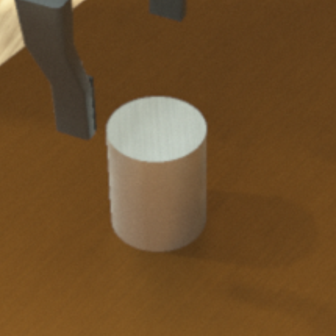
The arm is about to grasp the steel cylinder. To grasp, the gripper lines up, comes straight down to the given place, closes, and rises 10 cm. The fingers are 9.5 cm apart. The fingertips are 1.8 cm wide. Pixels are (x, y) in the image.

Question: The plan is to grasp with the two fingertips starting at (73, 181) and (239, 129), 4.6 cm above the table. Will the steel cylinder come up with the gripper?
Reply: Yes.
